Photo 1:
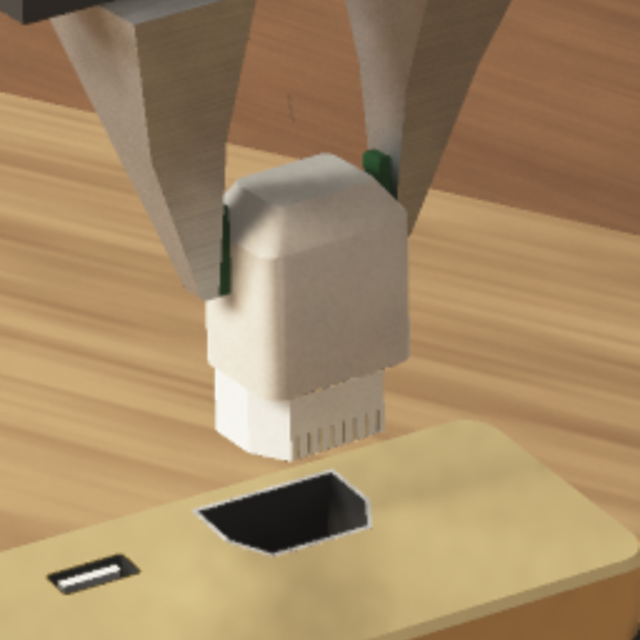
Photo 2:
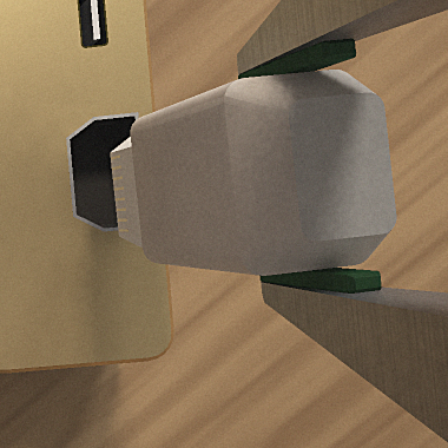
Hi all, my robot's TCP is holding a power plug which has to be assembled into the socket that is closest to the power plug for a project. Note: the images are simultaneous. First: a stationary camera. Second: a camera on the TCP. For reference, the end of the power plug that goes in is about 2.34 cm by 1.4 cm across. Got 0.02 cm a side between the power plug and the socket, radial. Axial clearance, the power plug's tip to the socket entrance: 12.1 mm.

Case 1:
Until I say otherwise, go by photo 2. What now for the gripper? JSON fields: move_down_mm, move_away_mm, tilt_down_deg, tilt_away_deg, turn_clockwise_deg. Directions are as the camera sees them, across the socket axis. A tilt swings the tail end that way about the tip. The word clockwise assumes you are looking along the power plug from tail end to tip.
{"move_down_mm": -4.5, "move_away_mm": -3.2, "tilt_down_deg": 2, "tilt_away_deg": -6, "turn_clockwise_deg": 0}

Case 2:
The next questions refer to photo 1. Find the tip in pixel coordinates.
(310, 428)

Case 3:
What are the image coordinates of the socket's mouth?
(292, 515)

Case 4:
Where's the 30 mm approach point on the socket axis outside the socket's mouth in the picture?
(304, 341)

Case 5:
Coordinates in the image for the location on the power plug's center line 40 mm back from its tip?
(303, 183)

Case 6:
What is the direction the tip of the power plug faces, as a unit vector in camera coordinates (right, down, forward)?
[0.11, 0.92, 0.38]

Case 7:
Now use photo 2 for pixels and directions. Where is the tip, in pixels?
(148, 191)

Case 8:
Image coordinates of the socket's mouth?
(106, 173)

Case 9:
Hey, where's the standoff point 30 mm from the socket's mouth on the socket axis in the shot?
(177, 162)

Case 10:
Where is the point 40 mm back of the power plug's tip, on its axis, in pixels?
(337, 167)

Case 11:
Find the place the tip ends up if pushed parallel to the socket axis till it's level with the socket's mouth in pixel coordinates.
(122, 192)

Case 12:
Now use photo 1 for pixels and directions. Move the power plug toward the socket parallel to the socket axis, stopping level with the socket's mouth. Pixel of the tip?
(305, 497)
